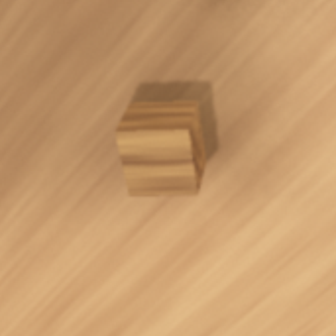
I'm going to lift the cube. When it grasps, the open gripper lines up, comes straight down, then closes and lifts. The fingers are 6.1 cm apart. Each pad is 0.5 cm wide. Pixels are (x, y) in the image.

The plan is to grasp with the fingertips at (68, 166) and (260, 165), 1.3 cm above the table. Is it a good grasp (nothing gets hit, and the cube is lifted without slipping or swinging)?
Yes.
